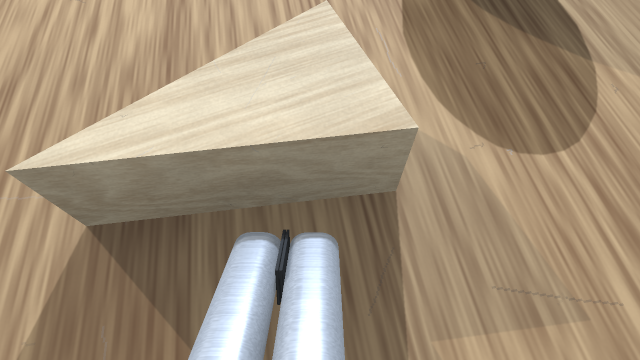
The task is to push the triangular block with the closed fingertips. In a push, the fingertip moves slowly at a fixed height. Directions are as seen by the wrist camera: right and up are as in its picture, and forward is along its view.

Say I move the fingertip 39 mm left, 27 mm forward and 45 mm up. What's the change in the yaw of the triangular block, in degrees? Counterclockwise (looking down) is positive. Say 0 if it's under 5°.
-43
